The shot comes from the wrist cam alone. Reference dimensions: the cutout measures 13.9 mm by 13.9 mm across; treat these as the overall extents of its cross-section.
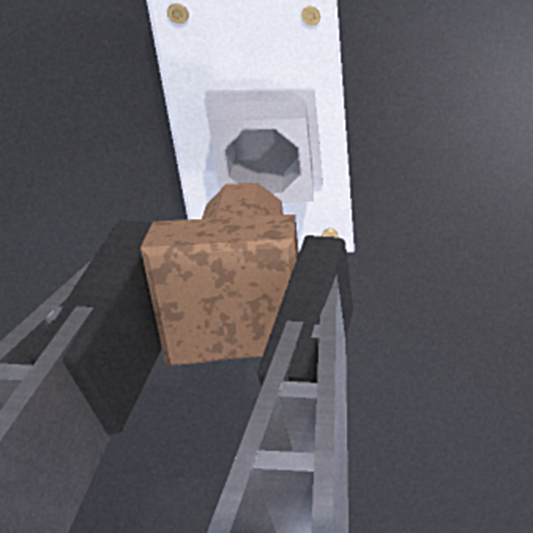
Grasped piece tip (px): [246, 215]
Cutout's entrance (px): [263, 163]
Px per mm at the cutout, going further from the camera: 4.6
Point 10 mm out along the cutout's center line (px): [260, 180]
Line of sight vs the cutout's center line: 20°
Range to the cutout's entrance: 15.0 cm
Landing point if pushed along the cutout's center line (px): [250, 195]
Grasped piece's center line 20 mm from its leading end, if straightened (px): [237, 262]
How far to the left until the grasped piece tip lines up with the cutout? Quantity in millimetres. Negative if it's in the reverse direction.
-1
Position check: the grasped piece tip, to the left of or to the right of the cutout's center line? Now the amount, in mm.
1 mm left
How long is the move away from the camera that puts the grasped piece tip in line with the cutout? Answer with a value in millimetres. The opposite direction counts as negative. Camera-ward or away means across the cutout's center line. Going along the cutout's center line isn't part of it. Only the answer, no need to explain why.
-8
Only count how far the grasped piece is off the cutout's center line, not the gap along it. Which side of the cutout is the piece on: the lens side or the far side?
the far side
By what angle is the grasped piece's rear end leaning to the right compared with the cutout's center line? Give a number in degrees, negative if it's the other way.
0
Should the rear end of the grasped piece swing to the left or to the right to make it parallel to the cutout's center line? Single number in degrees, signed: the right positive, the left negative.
0
